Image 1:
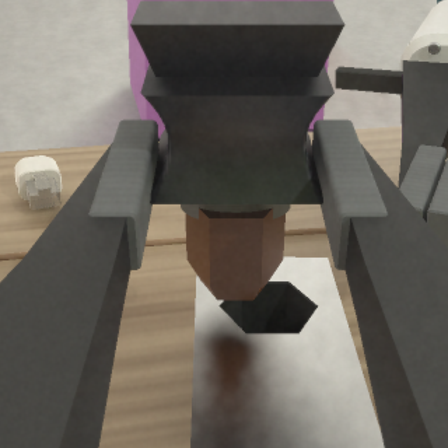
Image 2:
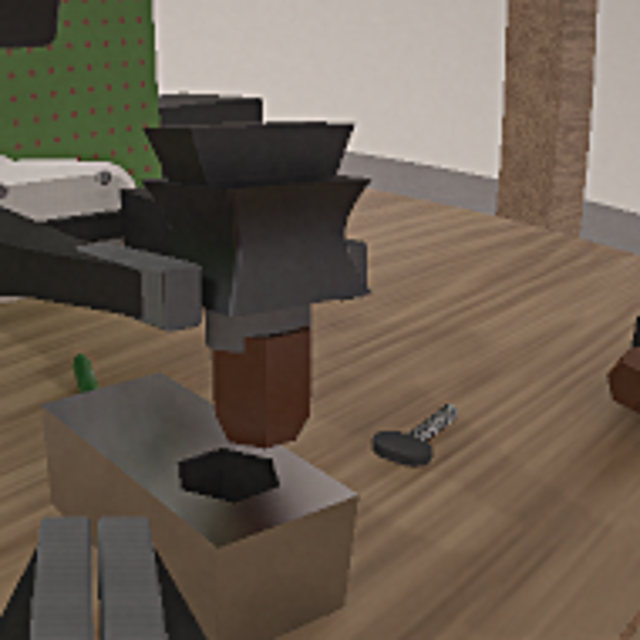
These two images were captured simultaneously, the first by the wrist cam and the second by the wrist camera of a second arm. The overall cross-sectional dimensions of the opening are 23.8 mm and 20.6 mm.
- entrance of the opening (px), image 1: [268, 305]
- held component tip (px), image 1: [234, 280]
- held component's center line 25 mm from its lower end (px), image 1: [235, 192]
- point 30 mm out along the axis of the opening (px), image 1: [275, 198]
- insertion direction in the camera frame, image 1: [-0.02, 0.92, 0.39]
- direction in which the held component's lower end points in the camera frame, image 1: [0.00, 0.88, 0.47]
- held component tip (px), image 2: [260, 434]
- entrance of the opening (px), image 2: [227, 473]
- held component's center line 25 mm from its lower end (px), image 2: [259, 323]
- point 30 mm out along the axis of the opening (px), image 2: [229, 344]
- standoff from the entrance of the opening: 7.3 mm
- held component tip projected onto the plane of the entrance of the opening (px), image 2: [259, 463]
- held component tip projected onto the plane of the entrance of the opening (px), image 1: [234, 305]
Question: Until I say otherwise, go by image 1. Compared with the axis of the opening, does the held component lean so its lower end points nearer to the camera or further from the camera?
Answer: further
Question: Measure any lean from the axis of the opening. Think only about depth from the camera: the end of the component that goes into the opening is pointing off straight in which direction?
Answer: Away from the camera
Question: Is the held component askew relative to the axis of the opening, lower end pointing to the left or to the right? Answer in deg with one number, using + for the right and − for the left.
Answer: 1
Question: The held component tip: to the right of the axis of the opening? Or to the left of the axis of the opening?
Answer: left
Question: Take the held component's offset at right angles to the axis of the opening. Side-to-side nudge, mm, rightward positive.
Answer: 8.6 mm
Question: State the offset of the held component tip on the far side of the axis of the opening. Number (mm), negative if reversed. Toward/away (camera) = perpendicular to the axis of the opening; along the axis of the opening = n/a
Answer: -0.6
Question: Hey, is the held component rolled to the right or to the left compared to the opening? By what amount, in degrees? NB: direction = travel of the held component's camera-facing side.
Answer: 1° left
